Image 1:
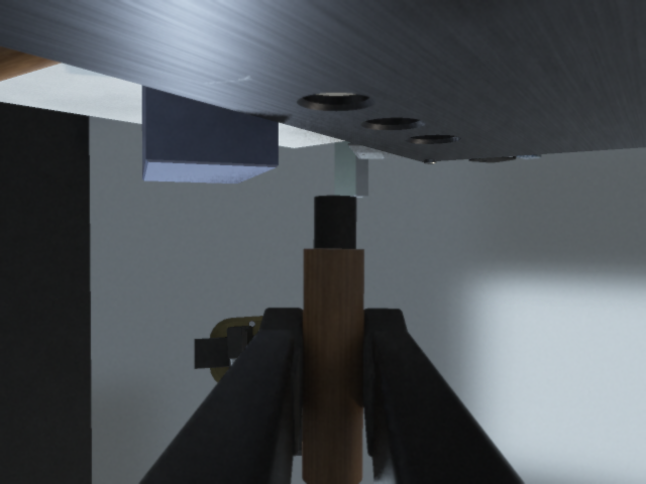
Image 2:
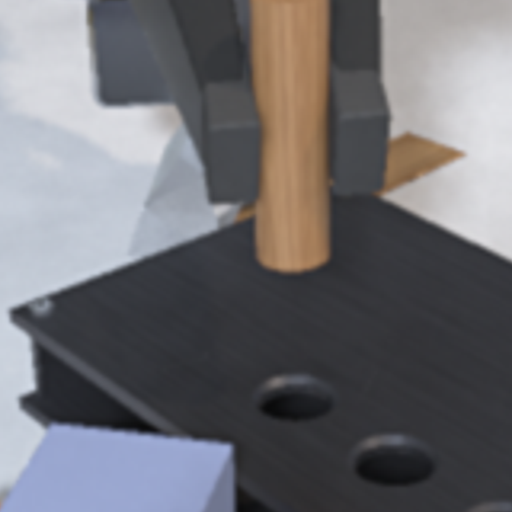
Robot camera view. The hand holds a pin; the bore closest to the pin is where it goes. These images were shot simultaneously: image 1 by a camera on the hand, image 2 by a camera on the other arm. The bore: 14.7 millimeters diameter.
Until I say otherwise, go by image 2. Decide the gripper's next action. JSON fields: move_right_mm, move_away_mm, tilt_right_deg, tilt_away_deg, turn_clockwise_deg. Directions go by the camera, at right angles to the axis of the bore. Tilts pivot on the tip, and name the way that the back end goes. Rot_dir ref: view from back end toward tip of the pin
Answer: {"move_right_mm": 0.3, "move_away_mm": 0.3, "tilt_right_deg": 0, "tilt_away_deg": -2, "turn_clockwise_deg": 0}
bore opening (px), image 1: [336, 102]
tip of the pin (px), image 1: [333, 249]
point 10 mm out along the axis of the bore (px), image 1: [335, 148]
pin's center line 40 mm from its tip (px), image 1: [332, 431]
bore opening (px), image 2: [295, 398]
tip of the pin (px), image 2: [292, 254]
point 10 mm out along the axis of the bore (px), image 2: [295, 354]
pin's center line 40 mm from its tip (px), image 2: [289, 45]
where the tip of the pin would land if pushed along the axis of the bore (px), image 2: [293, 398]
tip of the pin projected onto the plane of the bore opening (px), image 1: [334, 102]
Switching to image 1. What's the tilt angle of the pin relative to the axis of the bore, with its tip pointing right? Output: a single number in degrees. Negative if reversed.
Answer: 0
